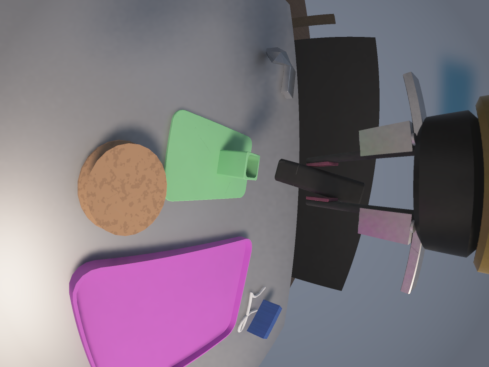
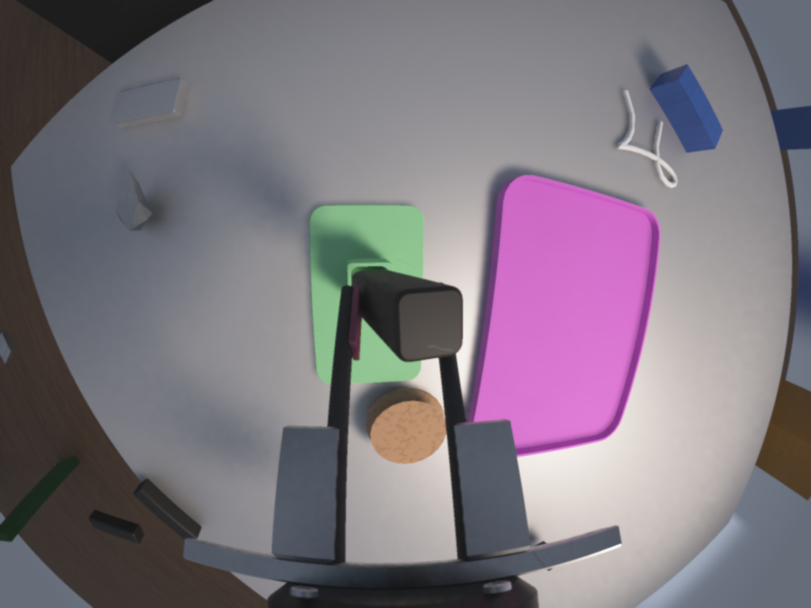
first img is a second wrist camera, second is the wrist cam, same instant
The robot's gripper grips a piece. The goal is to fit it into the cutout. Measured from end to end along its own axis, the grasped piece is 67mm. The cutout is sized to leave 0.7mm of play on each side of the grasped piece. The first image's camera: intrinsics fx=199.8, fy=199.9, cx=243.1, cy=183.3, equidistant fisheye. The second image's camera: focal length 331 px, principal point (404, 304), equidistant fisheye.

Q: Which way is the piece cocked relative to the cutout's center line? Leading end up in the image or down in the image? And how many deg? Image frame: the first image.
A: Up, 8°
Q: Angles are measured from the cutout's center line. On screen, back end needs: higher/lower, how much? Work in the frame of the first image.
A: Higher, 8°
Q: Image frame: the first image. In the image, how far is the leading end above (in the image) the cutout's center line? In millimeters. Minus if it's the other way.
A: 0
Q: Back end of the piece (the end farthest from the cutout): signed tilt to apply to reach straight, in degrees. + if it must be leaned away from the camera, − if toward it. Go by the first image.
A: -2°
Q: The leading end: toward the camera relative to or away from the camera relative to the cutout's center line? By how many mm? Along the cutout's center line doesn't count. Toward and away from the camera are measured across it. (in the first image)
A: Away, 1 mm
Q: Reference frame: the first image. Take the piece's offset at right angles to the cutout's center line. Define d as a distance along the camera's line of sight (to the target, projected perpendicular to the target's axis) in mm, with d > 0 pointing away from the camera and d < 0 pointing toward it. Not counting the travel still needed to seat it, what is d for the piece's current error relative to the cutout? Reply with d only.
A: 1
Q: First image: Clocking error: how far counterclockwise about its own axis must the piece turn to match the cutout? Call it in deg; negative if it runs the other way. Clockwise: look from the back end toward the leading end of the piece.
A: -2
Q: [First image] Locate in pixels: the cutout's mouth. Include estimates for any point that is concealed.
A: (252, 166)
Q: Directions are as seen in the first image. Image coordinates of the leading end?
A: (279, 169)
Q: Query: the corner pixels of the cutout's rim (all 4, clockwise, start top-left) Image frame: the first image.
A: (248, 153), (259, 157), (256, 178), (245, 177)
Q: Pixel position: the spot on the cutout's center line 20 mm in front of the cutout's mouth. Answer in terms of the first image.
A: (273, 169)
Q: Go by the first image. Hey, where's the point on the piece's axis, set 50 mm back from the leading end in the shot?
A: (340, 188)
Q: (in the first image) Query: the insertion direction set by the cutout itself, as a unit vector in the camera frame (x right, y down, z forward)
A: [-0.84, -0.15, 0.52]
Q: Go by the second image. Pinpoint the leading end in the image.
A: (372, 290)
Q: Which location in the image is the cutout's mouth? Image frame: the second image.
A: (370, 285)
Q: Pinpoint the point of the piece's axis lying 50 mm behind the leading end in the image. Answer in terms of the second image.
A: (409, 312)
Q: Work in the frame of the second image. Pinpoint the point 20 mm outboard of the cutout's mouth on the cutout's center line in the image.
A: (372, 291)
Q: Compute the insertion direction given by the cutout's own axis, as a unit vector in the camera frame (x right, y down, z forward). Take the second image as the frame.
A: [-0.16, -0.20, 0.97]
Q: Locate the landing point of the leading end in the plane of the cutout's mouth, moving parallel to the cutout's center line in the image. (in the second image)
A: (369, 282)
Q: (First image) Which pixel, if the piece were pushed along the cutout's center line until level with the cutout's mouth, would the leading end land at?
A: (253, 166)
